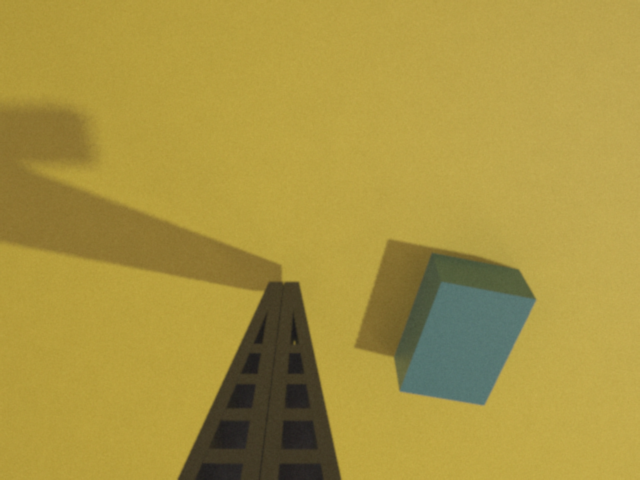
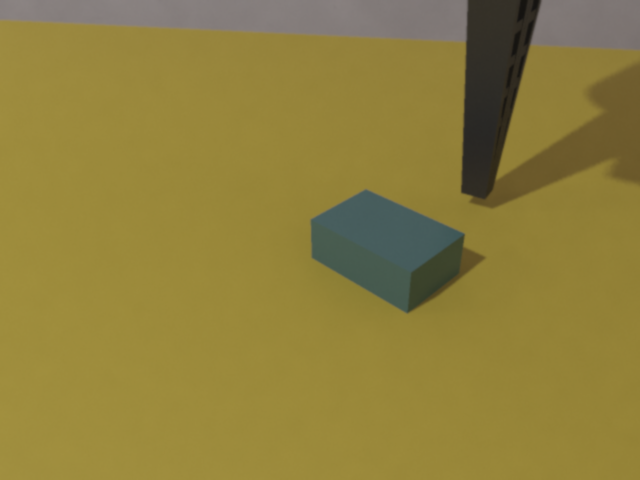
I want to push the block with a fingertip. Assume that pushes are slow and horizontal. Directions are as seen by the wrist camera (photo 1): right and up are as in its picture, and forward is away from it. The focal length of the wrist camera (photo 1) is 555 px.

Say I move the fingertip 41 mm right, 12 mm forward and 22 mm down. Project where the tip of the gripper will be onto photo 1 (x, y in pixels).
[436, 372]

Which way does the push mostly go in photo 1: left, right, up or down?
right

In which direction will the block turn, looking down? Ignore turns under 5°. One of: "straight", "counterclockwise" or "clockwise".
counterclockwise

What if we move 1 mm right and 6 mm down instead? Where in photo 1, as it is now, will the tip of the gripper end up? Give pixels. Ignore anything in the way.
[288, 320]

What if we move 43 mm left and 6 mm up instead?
[115, 271]

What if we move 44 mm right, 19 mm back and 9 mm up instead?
[480, 261]
